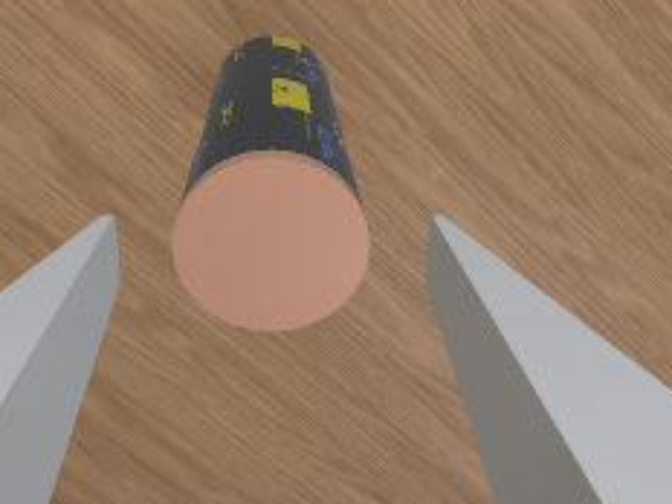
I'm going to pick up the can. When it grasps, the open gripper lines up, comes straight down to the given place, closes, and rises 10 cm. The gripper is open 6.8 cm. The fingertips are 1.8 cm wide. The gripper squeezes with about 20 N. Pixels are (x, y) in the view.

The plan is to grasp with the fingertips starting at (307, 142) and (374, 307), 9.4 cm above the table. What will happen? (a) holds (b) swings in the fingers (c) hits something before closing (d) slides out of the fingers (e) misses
c
